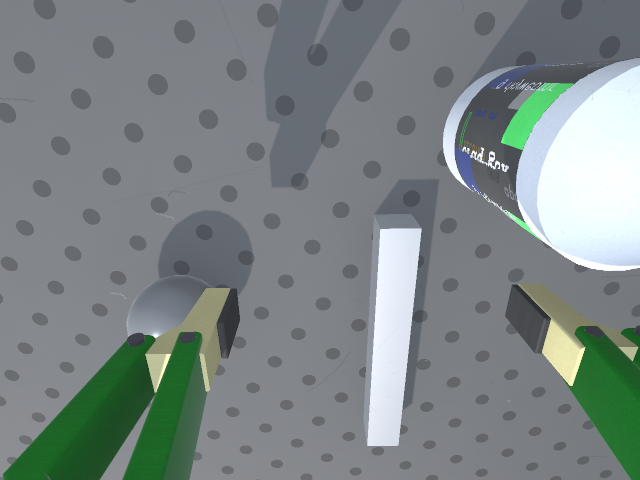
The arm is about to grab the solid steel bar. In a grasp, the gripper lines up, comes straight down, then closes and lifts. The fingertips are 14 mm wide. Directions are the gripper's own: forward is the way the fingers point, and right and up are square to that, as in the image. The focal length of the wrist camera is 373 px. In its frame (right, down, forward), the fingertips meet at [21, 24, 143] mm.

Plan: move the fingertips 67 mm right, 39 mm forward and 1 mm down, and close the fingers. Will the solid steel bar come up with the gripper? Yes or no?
No
